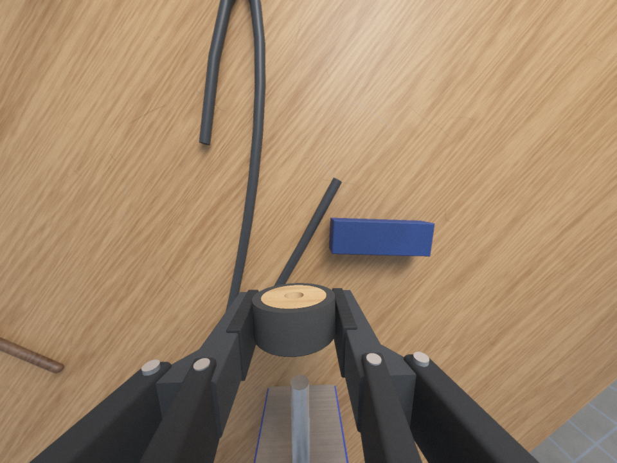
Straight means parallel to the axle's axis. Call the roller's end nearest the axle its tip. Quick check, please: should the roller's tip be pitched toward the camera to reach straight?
No
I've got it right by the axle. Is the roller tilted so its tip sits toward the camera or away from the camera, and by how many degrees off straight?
Tip toward the camera, 5°
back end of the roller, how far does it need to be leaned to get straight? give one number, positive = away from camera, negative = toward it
-5°
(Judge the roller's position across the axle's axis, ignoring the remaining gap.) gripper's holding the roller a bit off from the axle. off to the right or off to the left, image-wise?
to the left
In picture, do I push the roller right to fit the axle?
Yes
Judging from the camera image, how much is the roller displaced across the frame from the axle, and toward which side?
1.6 mm toward the left
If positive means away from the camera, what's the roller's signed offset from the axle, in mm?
+5.5 mm
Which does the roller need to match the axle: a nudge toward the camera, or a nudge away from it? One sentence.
It needs a nudge toward the camera.
